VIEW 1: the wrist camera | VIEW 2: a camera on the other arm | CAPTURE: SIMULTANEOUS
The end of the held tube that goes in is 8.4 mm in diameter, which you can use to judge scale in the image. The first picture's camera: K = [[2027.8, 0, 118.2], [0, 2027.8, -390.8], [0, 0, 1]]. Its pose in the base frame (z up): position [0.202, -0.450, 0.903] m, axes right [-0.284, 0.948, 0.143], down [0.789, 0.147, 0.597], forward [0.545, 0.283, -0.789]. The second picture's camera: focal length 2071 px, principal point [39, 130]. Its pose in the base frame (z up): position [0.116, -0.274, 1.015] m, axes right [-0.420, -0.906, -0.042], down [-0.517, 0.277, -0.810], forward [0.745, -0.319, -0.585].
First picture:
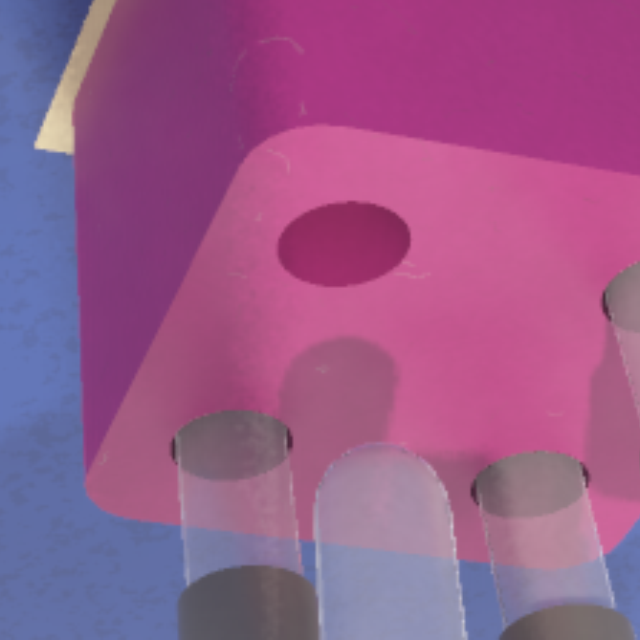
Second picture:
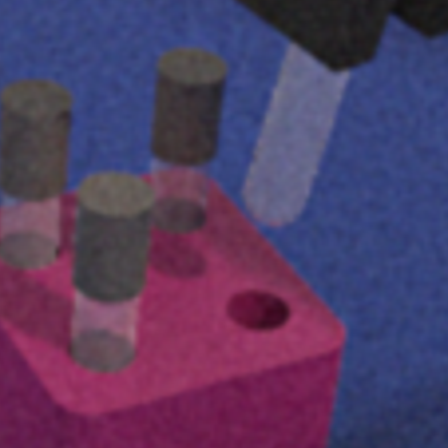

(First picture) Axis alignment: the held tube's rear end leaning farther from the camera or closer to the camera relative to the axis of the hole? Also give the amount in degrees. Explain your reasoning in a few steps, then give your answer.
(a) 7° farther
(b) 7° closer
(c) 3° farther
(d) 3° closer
Tip at [377, 459]
10 mm back along its center line: [389, 603]
If it were straight, that would be at [402, 615]
The difference has a component of 11.6 px closer to the camera
At about 8.85 px/mm, that's 11.6 / 8.85 = 1.3 mm
Its rear end leans asin(1.3 / 10) = 7° that way, so its tip points farther from the camera
Answer: b
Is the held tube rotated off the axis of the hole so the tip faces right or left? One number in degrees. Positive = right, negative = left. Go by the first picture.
4
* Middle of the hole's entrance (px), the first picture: [343, 245]
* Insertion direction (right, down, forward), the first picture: [-0.05, -0.58, 0.81]
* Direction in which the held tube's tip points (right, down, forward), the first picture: [0.04, -0.48, 0.88]
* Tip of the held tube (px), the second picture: [266, 218]
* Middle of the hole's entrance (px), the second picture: [257, 310]
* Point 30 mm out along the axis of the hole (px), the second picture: [282, 134]
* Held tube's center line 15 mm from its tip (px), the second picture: [295, 131]
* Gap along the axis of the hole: 15.8 mm
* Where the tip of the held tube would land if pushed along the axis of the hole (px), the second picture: [254, 308]
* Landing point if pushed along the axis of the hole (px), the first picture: [343, 250]
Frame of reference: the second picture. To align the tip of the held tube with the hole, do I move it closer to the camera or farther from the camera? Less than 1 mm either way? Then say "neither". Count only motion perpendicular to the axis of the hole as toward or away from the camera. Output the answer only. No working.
neither
